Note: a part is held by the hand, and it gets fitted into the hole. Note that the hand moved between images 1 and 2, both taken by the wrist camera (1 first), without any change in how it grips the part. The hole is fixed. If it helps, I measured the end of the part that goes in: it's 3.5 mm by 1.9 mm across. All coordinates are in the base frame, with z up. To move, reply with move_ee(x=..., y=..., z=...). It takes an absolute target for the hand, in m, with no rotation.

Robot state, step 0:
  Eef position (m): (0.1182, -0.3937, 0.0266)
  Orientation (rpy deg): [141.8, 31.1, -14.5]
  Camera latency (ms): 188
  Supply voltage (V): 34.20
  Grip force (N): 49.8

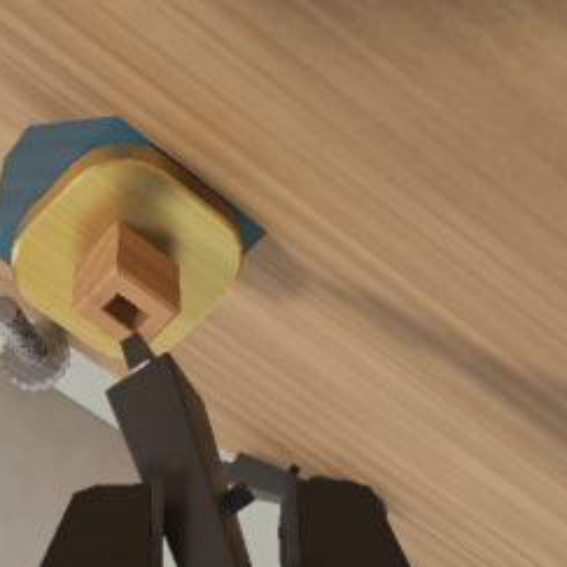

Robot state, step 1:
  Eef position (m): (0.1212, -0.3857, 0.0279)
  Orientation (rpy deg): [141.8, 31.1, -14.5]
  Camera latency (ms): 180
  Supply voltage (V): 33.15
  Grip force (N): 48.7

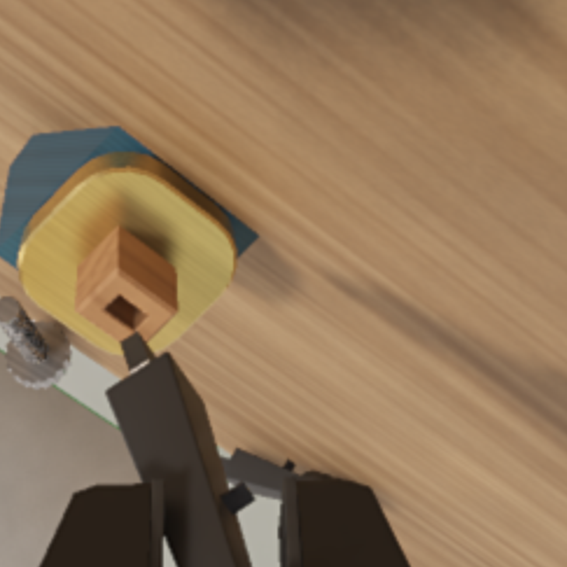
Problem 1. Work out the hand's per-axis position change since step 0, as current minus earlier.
(0.0030, 0.0080, 0.0013)
